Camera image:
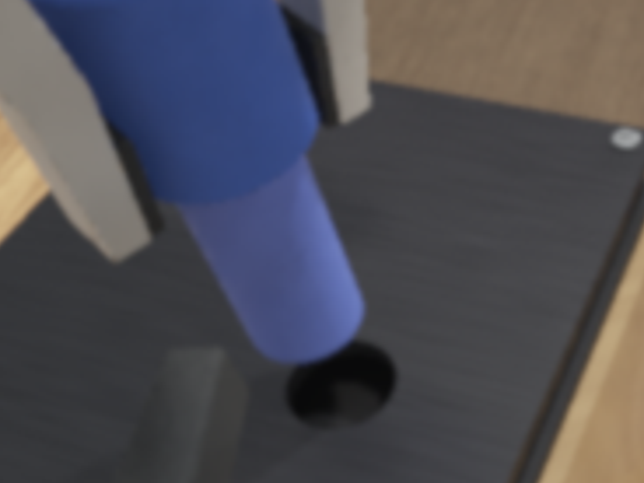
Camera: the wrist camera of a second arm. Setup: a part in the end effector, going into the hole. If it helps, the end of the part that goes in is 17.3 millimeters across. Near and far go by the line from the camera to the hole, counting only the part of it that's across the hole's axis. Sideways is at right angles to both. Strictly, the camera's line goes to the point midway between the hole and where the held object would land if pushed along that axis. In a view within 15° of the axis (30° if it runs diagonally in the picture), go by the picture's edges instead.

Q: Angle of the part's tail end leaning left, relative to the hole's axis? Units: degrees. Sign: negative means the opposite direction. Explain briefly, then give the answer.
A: Bottom at (310, 325)
50 mm back along its center line: (187, 64)
If it were straight, that would be at (202, 55)
The difference has a component of 17.1 px left
At about 8.88 px/mm, that's 17.1 / 8.88 = 1.9 mm
Its tail end leans asin(1.9 / 50) = 2° that way, so its bottom points right
Answer: 2

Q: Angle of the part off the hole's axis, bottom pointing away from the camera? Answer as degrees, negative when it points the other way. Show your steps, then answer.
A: If it were straight, the part would be seen about 43° from end-on
It's seen about 42° from end-on
Its tail end leans 43 - 42 = 1° closer to the camera, so its bottom points farther from the camera
Answer: 1

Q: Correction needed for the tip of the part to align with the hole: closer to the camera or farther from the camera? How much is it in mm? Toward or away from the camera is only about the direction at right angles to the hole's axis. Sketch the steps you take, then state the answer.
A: Bottom at (310, 325), hole at (341, 383)
Gap along the axis ≈ 13.2 mm
Pushed straight in, it lands at (330, 375)
Its miss has a component of 11.2 px farther from the camera
Scale that way ≈ 4.66 px/mm
Offset = 11.2 / 4.66 = 2.4 mm
Answer: Closer, 2.4 mm

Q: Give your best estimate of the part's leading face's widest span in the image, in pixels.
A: 88 px

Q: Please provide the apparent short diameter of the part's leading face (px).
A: 63 px

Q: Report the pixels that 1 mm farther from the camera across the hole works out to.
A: 4.7
